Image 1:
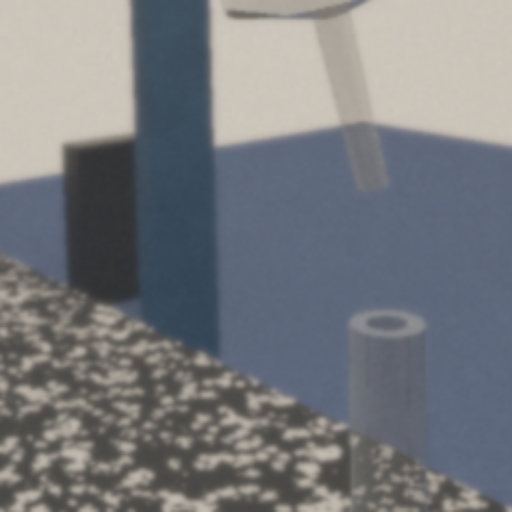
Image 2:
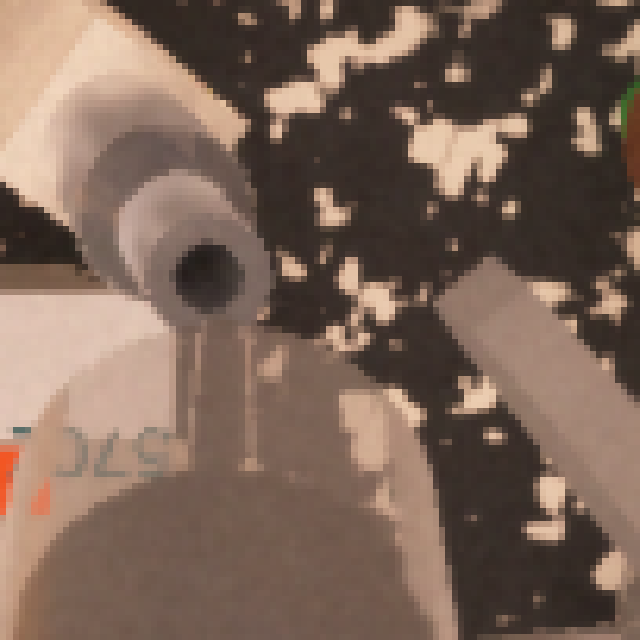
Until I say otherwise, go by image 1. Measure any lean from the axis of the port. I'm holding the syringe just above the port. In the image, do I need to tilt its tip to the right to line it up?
No

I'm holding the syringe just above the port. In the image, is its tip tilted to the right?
Yes

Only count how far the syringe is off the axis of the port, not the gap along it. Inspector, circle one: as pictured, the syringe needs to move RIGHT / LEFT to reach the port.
Right

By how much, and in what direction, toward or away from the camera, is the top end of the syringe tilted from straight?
8° toward the camera

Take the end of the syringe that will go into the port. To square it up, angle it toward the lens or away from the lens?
Toward the lens
